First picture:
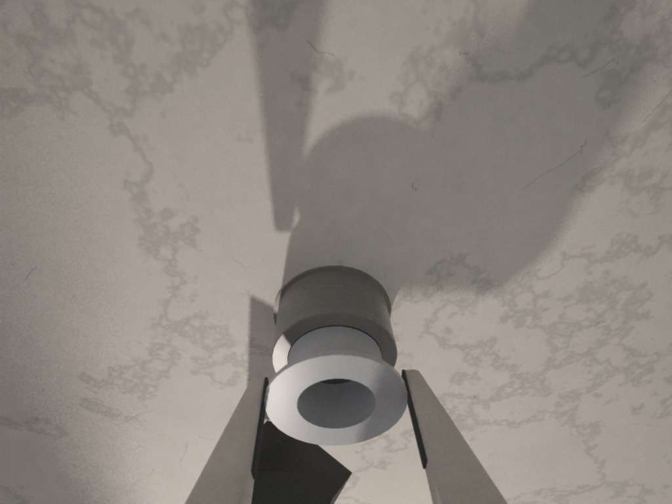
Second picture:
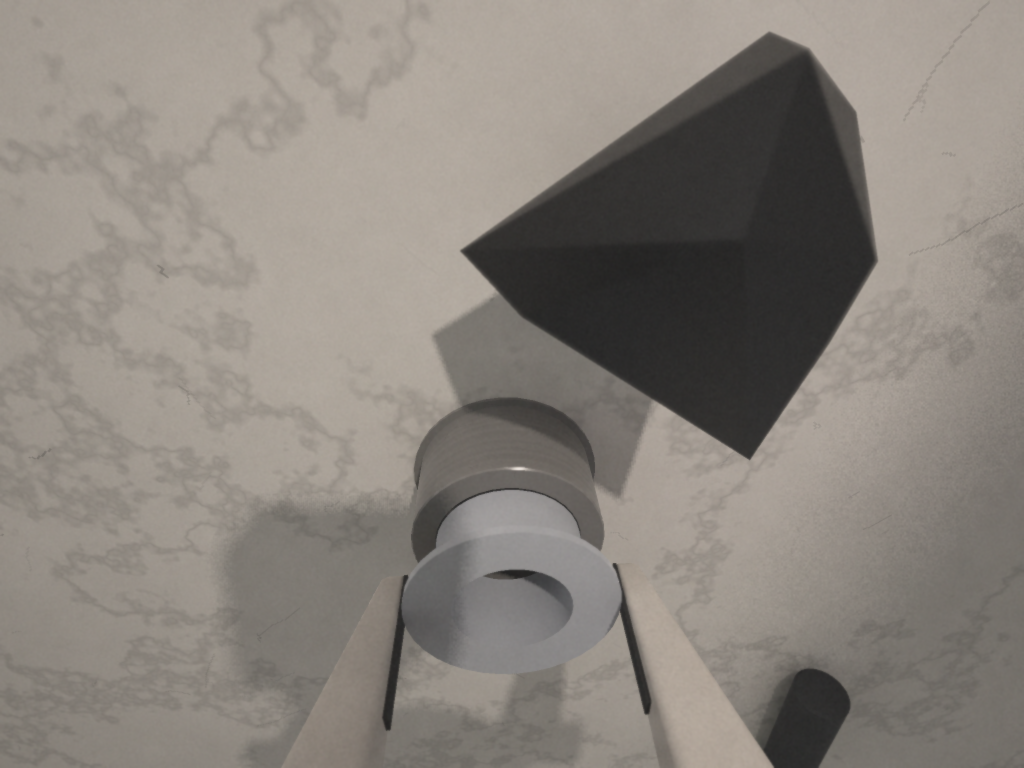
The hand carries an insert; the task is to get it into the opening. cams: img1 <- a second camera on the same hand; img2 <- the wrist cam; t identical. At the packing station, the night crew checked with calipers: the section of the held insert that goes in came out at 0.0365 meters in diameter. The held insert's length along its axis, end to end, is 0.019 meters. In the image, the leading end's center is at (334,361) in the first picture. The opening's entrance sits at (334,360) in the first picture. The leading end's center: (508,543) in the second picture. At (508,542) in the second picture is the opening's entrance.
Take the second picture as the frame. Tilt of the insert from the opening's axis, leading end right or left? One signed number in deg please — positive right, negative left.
-1

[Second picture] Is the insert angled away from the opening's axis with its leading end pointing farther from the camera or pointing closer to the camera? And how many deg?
0°

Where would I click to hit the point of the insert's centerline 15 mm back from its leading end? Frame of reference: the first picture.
(336,394)

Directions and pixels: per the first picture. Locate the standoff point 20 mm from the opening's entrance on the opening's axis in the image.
(337,405)

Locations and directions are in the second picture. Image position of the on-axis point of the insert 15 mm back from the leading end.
(511,593)

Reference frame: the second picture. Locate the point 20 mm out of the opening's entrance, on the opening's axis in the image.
(511,611)

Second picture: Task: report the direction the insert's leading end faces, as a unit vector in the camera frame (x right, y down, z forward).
[-0.05, -0.52, 0.85]

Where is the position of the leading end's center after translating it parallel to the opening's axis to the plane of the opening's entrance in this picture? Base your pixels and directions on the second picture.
(508,542)

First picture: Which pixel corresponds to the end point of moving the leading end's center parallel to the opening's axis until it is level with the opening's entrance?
(334,360)

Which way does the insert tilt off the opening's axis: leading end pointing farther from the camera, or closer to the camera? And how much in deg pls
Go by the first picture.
0°
